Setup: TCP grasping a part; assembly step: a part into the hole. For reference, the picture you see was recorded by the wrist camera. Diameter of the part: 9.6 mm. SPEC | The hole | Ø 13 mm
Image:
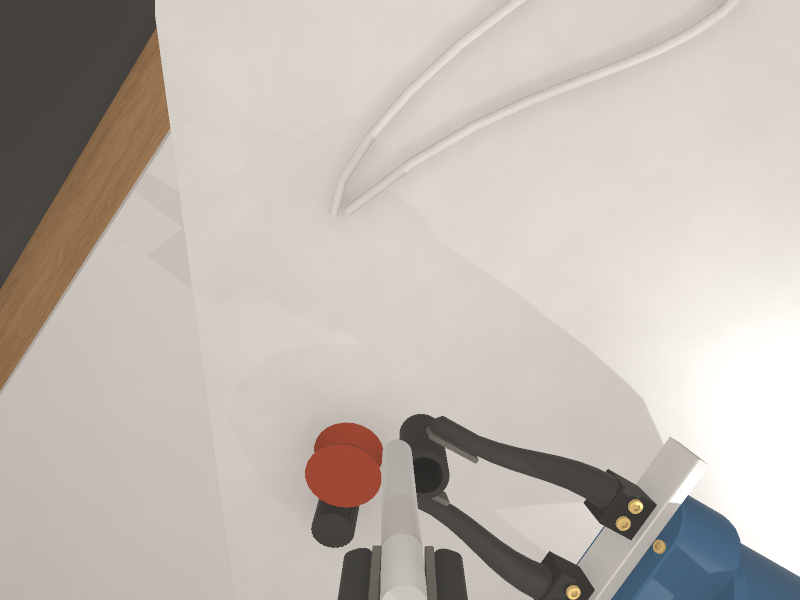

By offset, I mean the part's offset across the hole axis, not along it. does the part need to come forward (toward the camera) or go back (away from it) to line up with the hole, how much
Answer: back, 11 mm

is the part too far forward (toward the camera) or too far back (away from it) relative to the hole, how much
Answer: too far forward, 11 mm

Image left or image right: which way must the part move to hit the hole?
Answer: Image right

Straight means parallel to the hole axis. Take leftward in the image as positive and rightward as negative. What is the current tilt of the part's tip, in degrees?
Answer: 2°

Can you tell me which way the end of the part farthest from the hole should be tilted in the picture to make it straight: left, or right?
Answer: Left

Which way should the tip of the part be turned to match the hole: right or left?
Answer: Right
